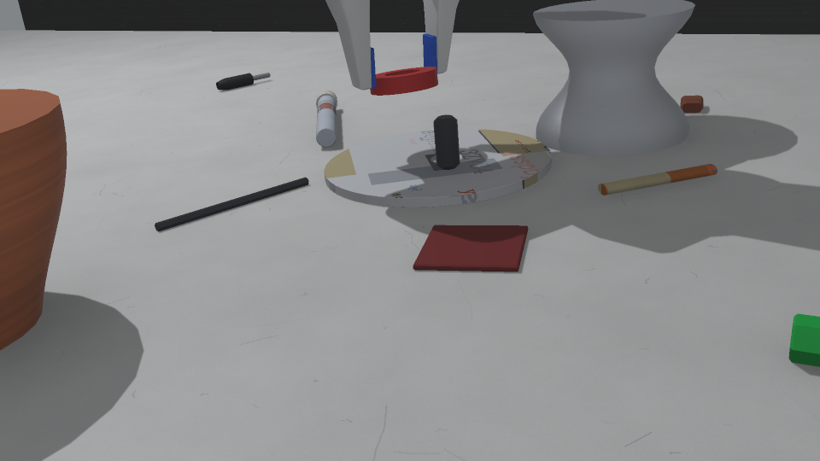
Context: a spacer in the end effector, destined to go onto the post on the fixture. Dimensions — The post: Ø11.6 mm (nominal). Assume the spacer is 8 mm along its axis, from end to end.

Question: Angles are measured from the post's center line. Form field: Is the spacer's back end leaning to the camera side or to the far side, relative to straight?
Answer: The back end leans 5° to the far side.
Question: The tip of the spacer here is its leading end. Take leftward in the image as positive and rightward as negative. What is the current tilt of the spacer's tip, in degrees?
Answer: -3°
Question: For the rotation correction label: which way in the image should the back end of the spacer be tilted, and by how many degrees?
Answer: Right, 3°
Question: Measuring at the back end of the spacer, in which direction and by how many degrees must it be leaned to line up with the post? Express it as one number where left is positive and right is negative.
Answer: -3°
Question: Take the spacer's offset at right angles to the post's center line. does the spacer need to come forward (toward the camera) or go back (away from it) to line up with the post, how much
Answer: forward, 28 mm
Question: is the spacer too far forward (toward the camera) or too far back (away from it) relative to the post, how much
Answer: too far back, 28 mm
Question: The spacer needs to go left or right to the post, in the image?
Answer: Right
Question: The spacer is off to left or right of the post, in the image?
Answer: Left
